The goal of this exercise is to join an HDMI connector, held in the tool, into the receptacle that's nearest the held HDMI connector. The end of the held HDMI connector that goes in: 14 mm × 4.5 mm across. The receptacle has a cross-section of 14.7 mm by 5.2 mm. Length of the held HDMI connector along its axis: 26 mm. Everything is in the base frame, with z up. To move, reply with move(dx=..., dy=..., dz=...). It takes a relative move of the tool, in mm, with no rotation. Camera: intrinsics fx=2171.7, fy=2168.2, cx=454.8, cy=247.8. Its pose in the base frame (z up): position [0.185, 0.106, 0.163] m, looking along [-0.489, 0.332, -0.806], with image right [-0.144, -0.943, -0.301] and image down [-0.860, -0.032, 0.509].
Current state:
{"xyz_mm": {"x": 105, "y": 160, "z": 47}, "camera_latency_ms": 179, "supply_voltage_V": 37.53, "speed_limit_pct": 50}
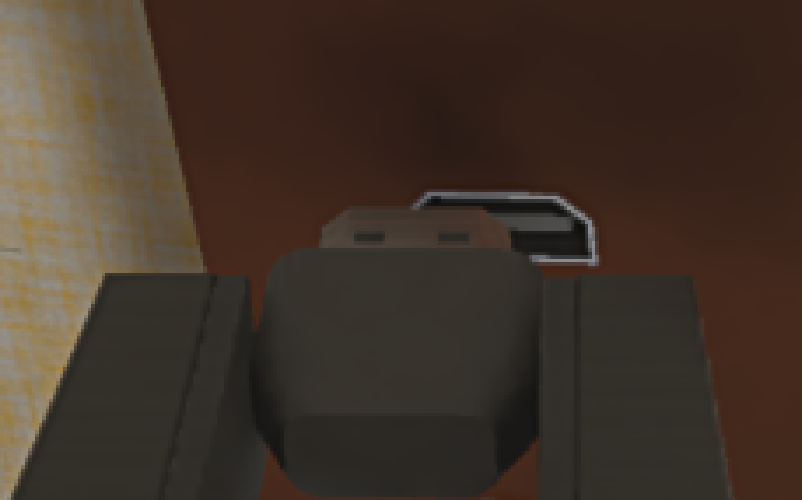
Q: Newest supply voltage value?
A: 37.53 V
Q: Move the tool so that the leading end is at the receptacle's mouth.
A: move(dx=-3, dy=-4, dz=-6)
